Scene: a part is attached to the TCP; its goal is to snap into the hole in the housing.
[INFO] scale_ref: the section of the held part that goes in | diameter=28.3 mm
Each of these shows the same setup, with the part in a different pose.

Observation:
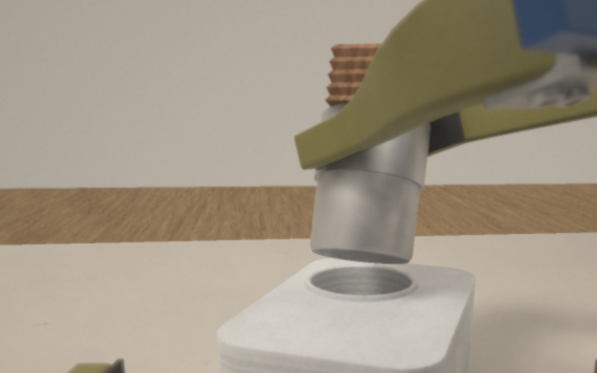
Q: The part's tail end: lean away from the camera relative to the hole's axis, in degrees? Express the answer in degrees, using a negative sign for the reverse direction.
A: 22
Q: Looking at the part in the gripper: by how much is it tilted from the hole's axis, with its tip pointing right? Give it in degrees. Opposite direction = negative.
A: -5
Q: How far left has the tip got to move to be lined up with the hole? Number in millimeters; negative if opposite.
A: -0.3
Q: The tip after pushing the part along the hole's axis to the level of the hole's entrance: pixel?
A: (360, 287)

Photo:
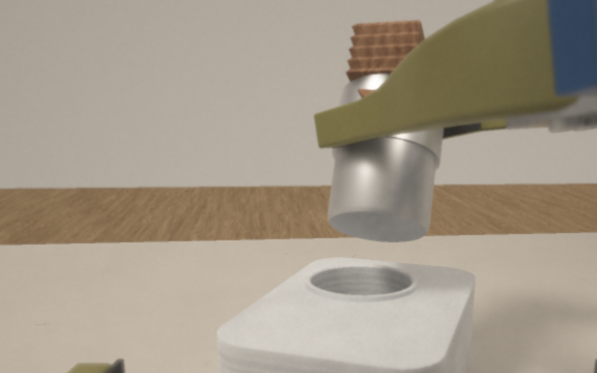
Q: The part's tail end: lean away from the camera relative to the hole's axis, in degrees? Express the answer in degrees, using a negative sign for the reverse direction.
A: 29
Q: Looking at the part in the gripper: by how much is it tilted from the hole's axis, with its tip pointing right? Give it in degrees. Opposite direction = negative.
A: -5
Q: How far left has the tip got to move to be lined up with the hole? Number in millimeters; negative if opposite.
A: 4.3
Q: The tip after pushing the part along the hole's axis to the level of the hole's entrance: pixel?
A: (375, 283)
